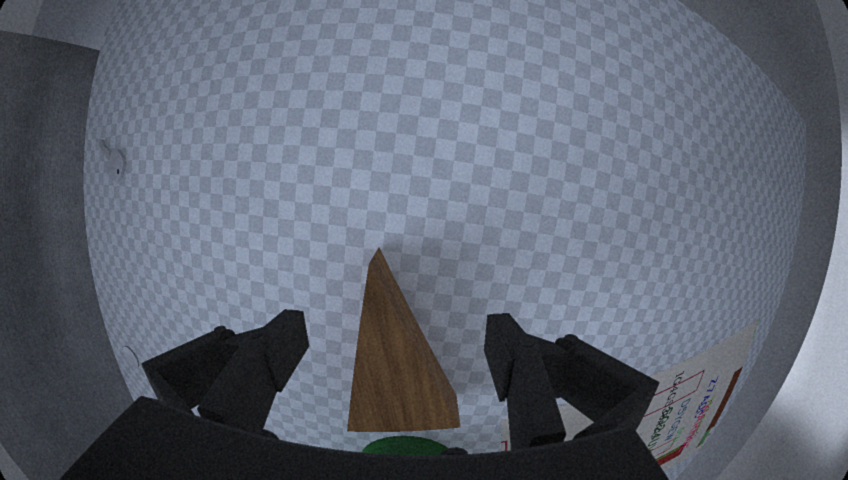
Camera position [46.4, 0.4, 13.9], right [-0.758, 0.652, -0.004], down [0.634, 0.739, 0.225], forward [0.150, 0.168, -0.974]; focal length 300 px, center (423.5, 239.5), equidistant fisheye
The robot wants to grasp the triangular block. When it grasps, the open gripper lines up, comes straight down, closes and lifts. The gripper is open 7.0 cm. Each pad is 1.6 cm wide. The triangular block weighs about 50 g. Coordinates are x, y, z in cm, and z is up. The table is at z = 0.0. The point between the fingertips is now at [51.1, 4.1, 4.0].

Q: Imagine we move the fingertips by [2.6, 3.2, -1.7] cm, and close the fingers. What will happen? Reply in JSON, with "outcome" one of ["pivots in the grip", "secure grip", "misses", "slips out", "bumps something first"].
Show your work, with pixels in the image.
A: Open fingertips: [333, 381] and [473, 385]
Their height above the table: 2.4 cm
Way in: clear.
The fingers overlap it by 0.4 cm from their tips.
Width at the pads: 4.7 cm
Once gripped, the pads press on it about 20° from head-on.
Weight: about 50 g
Center of mass: [395, 372], 0.1 cm horizontally from the middle of where it's gripped
The pads can hold that.
Answer: {"outcome": "secure grip"}
